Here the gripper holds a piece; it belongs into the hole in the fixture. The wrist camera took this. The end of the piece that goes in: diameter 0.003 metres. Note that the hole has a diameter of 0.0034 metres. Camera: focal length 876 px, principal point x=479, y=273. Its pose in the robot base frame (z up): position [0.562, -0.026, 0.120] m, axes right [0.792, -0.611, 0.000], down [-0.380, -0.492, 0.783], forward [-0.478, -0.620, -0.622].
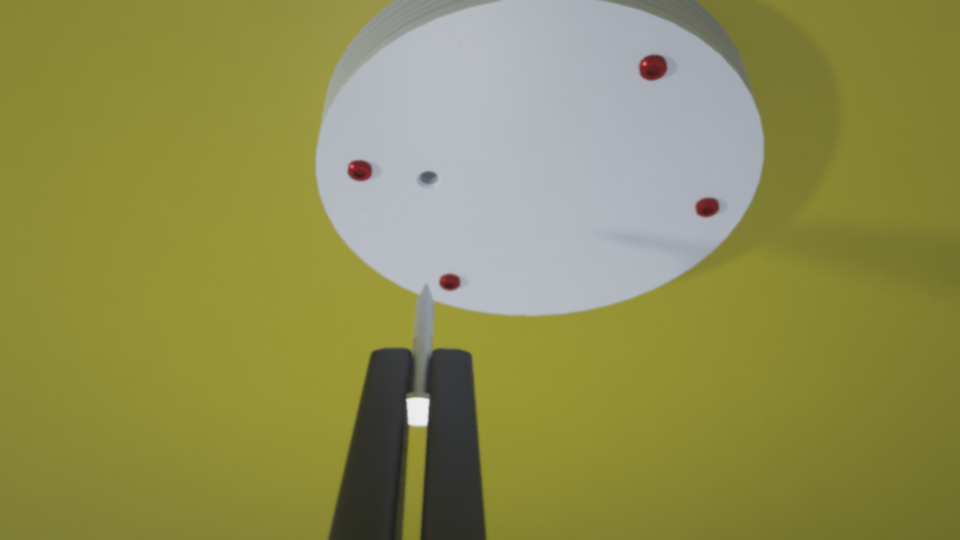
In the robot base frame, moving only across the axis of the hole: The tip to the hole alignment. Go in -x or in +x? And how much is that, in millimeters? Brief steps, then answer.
Move right ≈ -0.4 mm, along [0.74, -0.67, 0.00]
Move away from the camera ≈ -4.3 mm, along [-0.67, -0.74, 0.00]
x: -0.4 × 0.74 + -4.3 × -0.67 = 2.6 mm
Final answer: +x, 2.6 mm
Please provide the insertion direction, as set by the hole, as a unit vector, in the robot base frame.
[0.00, 0.00, -1.00]
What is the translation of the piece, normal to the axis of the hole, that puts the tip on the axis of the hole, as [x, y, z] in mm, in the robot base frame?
[2.5, 3.4, 0.0]
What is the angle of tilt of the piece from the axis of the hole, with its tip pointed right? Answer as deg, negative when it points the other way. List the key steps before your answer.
Tip at x=426, y=284
20 mm back along its center line: x=420, y=378
If it were straight, that would be at x=421, y=388
The difference has a component of 1.5 px left
At about 6.64 px/mm, that's 1.5 / 6.64 = 0.2 mm
Its back end leans asin(0.2 / 20) = 1° that way, so its tip points right
Final answer: 1
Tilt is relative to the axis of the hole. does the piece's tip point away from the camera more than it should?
yes
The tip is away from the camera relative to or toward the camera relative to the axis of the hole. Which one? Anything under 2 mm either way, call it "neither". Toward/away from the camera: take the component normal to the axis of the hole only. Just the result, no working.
away
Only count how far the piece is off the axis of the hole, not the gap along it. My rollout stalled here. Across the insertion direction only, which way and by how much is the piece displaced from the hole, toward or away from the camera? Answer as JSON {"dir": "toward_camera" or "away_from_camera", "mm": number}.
{"dir": "away_from_camera", "mm": 4.3}
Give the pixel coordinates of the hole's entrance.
x=429, y=180
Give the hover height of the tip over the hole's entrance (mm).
20.0 mm
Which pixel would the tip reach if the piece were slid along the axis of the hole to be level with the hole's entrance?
x=430, y=196
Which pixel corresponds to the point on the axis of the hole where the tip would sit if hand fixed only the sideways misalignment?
x=424, y=268
